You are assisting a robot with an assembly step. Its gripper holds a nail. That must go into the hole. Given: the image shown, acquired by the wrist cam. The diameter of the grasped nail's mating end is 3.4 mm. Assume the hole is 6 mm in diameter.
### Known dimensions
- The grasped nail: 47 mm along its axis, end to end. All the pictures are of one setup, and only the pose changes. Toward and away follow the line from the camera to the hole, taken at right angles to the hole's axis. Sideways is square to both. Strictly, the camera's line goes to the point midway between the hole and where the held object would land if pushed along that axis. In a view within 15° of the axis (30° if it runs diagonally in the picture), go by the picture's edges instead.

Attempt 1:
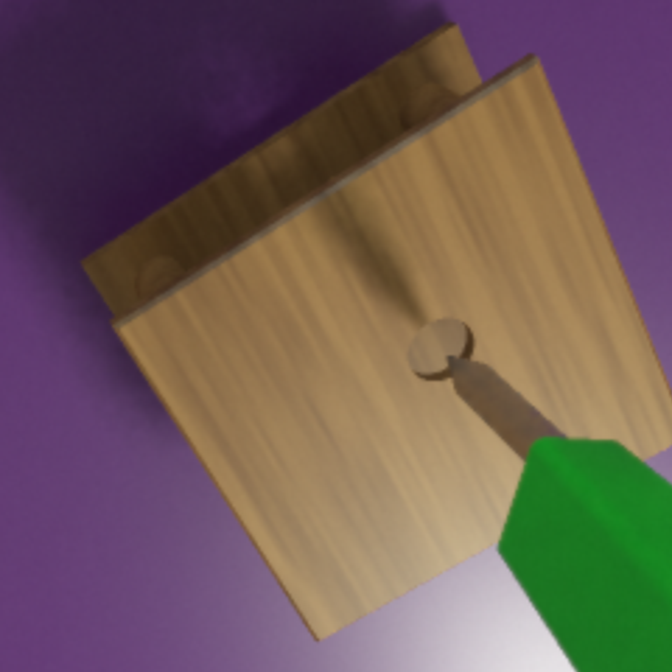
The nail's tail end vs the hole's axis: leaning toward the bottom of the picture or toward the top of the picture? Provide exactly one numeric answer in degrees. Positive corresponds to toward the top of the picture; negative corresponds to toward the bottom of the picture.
0

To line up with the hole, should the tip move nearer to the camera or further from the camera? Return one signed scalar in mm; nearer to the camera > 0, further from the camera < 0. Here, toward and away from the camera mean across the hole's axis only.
0.0

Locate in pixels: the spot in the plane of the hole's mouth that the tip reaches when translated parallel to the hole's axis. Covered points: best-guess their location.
(441, 350)

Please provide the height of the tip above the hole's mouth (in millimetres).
1.8

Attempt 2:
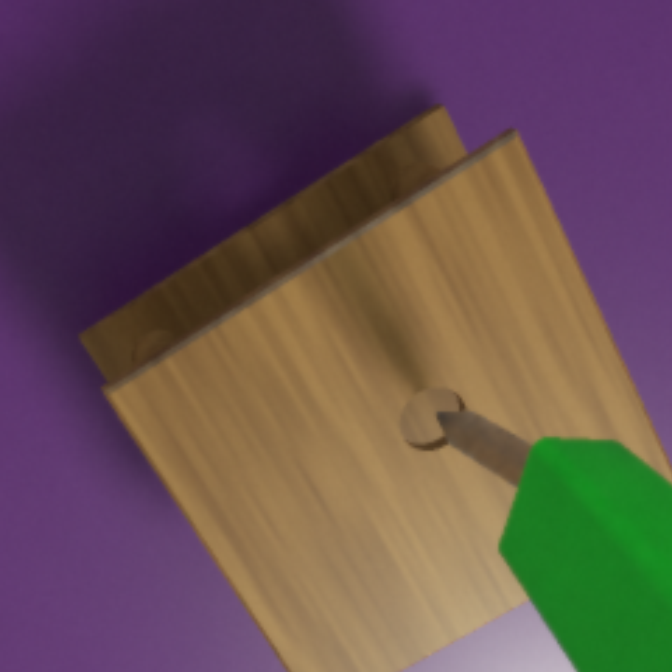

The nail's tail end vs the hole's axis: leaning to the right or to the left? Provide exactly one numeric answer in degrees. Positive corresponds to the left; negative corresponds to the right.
-3

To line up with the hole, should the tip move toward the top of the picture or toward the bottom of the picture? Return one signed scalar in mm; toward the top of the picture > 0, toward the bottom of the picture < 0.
-0.5

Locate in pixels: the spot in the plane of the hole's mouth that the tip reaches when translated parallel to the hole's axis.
(437, 413)

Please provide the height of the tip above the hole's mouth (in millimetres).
0.2

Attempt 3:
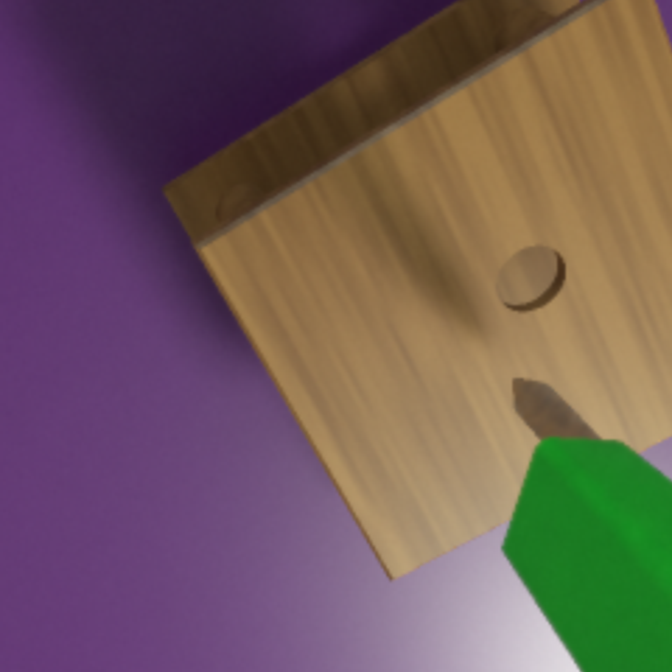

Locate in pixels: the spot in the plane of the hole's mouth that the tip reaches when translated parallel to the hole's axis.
(504, 368)

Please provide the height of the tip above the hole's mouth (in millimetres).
2.5

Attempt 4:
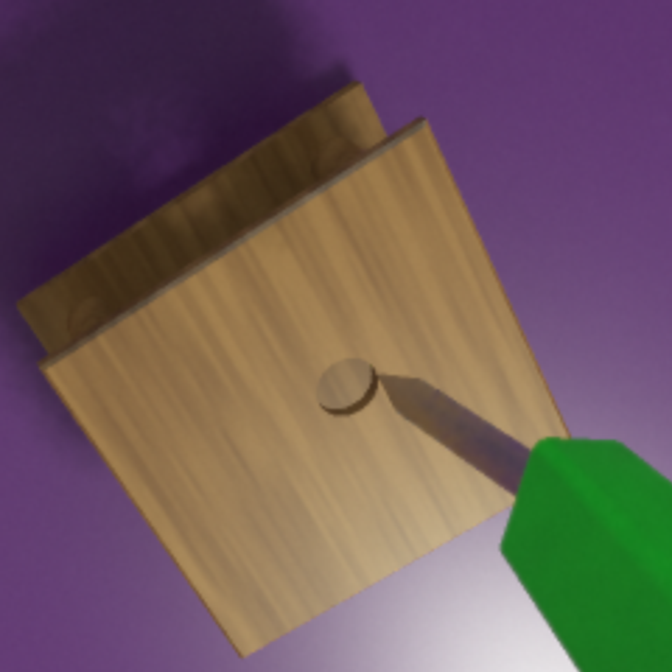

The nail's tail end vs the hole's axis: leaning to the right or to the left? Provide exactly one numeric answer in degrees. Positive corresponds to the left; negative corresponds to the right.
-7

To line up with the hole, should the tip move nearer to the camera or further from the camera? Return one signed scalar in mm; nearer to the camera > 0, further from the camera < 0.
-4.2

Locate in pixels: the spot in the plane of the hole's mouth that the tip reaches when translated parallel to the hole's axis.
(345, 338)

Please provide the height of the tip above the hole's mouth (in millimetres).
8.9

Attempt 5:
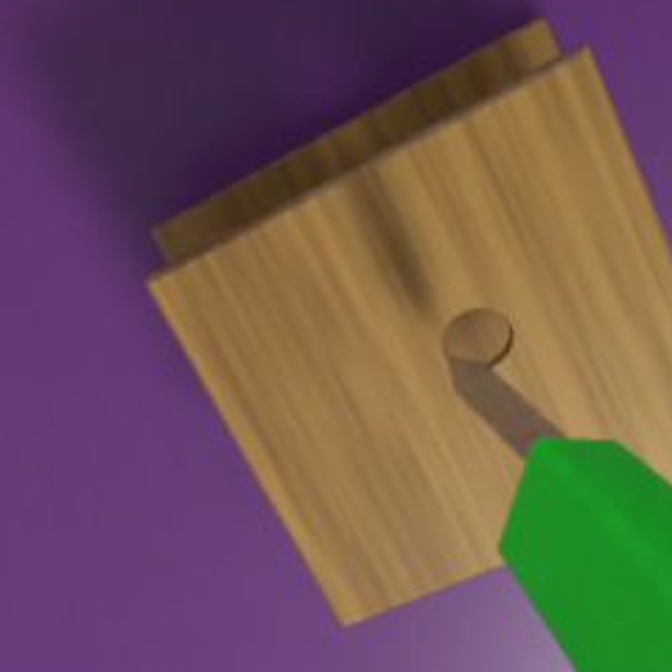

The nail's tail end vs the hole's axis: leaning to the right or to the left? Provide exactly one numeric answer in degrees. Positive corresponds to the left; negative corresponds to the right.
-12

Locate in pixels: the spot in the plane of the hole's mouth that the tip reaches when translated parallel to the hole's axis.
(445, 349)

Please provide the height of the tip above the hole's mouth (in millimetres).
2.1

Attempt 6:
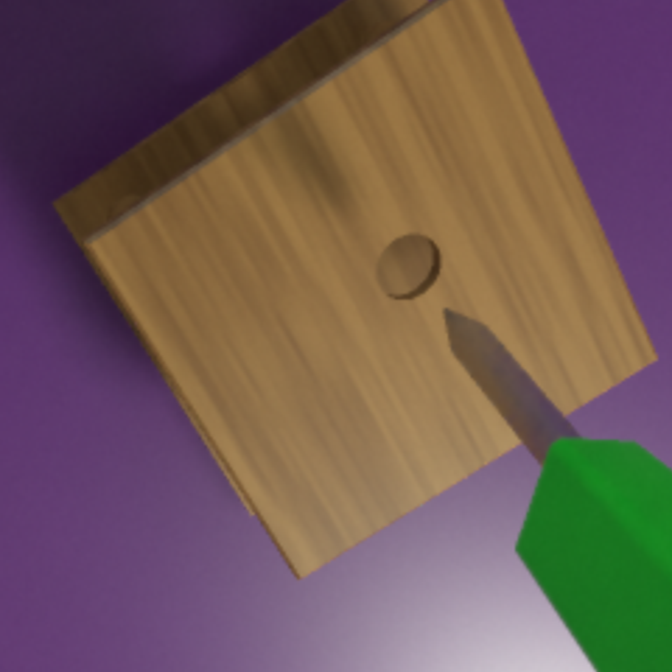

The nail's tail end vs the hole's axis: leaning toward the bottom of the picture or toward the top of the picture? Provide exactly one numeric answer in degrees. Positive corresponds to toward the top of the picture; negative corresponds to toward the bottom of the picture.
-11

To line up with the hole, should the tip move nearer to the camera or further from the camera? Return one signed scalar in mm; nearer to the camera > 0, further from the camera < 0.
1.7

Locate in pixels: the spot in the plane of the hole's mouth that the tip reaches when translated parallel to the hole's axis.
(413, 290)

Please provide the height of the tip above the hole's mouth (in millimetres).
6.8

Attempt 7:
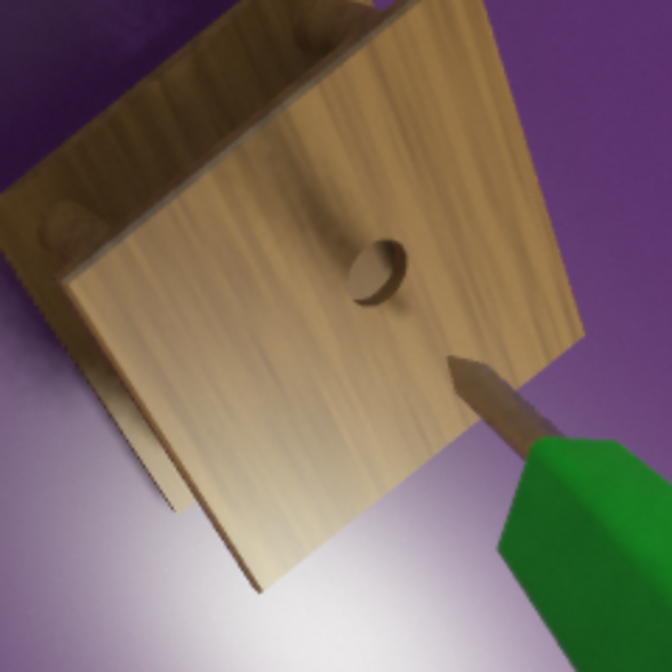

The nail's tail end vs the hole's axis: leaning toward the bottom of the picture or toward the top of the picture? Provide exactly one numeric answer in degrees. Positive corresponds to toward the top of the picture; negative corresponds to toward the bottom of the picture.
-7

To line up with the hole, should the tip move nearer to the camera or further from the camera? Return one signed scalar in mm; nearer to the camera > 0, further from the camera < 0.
9.6

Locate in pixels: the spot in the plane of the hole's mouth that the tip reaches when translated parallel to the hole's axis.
(426, 344)

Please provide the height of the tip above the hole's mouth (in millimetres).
3.0

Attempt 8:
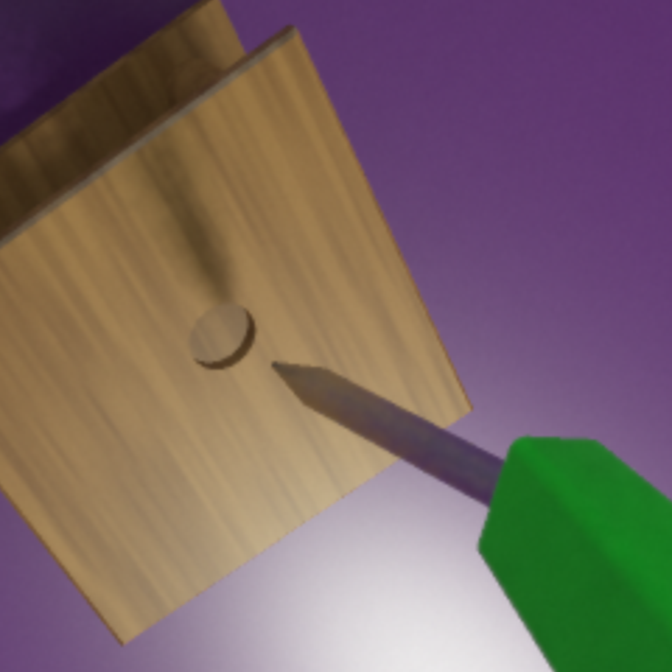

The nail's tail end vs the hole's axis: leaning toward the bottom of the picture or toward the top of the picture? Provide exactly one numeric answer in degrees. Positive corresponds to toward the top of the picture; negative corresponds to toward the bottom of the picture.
11

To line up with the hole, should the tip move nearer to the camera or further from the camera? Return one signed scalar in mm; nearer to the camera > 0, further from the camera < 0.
3.4

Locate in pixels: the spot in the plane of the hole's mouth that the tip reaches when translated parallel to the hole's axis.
(256, 349)

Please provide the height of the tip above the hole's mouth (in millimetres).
3.4
